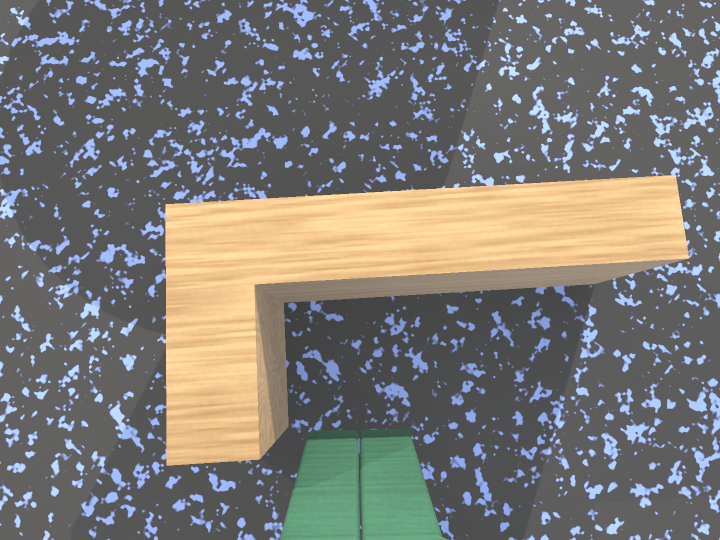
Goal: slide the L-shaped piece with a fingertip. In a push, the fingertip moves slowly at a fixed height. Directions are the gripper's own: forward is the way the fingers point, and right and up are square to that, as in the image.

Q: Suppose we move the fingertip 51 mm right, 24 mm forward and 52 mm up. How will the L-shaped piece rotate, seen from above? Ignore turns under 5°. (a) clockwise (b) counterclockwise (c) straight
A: b
